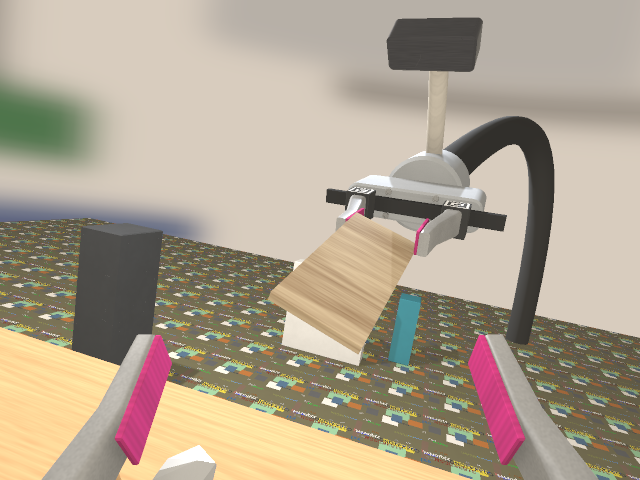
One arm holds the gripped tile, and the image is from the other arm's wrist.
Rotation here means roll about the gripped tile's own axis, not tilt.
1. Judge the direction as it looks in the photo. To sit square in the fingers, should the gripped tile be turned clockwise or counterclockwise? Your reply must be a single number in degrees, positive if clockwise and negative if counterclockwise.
-19
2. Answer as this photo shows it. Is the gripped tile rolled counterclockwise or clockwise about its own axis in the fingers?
clockwise
